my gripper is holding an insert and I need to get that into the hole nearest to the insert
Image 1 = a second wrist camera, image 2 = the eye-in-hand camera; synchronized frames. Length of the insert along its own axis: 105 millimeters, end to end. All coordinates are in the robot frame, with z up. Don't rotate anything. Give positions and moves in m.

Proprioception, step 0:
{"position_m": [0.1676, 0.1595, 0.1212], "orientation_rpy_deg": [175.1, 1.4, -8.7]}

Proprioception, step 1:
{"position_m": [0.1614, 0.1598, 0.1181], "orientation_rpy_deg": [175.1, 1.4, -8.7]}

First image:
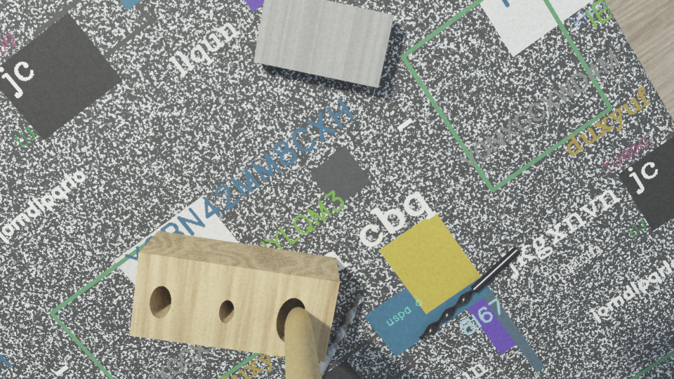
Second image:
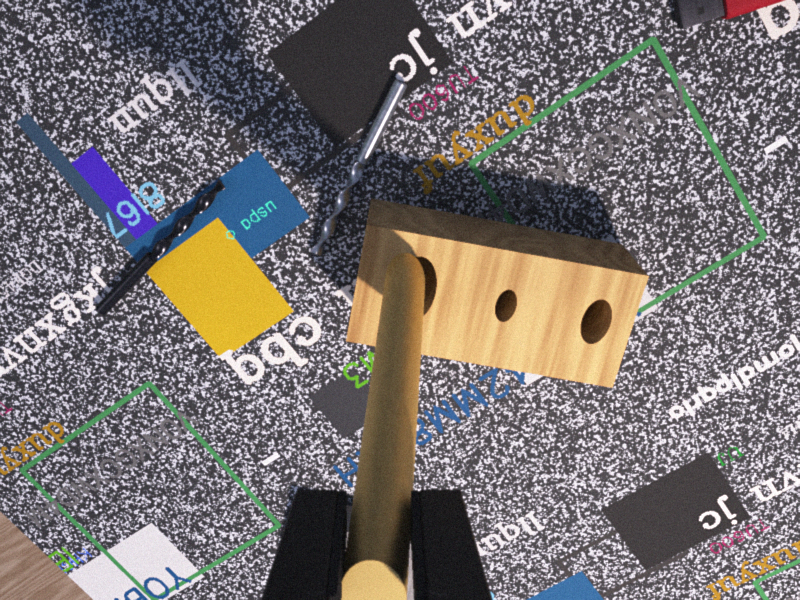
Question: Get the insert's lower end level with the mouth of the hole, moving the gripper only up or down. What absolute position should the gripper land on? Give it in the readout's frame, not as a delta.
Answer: [0.1614, 0.1598, 0.1153]
